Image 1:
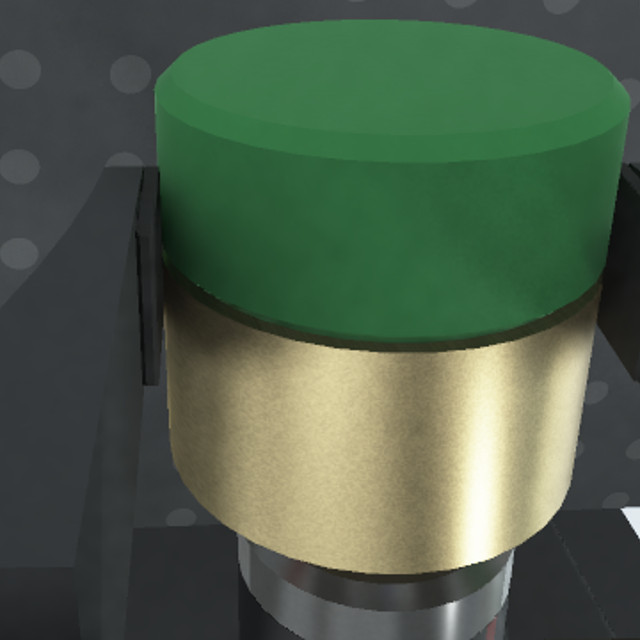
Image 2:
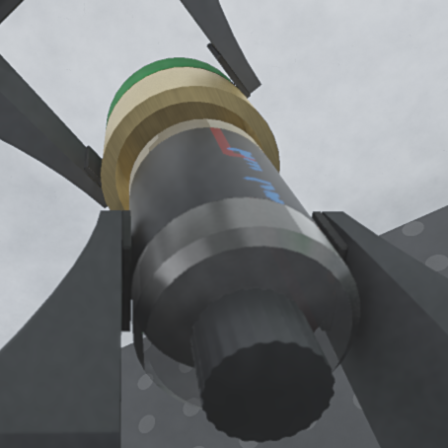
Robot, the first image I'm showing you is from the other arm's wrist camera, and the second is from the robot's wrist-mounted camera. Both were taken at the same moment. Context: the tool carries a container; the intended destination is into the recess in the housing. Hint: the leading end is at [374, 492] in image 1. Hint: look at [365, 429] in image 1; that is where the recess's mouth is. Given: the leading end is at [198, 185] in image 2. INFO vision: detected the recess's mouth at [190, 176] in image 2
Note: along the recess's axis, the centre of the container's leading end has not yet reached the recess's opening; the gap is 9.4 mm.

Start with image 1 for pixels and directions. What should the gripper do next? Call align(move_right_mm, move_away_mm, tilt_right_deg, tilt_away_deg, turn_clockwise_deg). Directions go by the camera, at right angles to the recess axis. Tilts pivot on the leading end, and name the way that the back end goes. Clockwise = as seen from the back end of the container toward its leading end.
align(-1.5, 0.1, 0, 0, 0)
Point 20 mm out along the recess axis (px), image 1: [359, 555]
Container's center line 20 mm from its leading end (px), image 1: [368, 612]
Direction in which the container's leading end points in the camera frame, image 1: [-0.02, -0.92, -0.40]
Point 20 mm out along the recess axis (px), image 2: [200, 207]
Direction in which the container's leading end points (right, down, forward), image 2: [-0.03, -0.45, 0.89]
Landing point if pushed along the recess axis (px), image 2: [194, 172]
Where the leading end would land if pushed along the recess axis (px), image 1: [378, 431]
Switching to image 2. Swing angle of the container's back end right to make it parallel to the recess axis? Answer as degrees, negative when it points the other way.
-0.1
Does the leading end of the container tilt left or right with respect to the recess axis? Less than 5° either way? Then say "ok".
ok
